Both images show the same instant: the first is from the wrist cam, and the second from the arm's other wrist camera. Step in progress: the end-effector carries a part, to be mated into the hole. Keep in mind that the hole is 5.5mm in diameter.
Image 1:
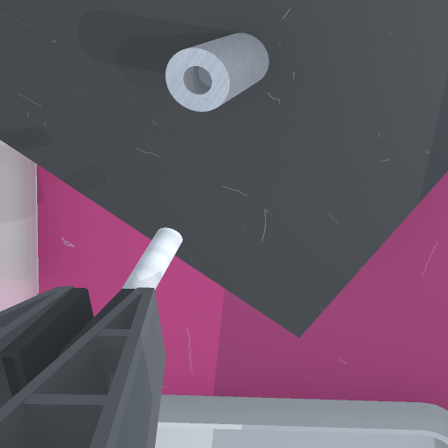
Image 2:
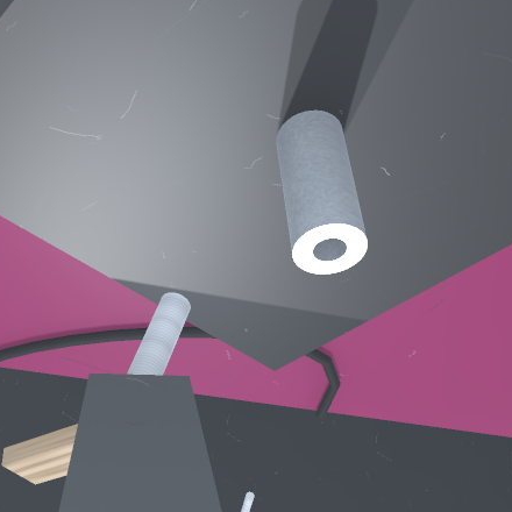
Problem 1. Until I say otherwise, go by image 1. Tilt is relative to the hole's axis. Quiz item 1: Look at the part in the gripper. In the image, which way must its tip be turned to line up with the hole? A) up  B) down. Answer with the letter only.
B

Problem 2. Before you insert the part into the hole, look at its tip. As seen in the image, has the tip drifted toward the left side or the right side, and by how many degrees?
The right side, 3 degrees

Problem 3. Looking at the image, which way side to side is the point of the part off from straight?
Right

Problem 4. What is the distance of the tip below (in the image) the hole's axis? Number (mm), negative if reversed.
26

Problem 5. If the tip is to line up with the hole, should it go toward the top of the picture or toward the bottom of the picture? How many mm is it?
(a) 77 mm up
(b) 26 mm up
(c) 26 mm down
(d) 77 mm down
b
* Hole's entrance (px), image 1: x=197, y=80
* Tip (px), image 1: x=169, y=236
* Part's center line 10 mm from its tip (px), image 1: x=145, y=278
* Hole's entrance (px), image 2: x=329, y=250
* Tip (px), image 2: x=175, y=303
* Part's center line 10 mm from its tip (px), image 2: x=154, y=352
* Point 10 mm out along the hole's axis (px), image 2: x=338, y=296
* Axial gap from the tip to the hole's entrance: 15 mm
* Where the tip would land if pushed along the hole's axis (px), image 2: x=174, y=232
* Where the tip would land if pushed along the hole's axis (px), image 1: x=200, y=205

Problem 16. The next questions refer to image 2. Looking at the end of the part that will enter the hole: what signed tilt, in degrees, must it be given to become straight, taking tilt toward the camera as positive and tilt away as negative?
8°

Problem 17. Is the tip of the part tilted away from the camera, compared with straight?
Yes
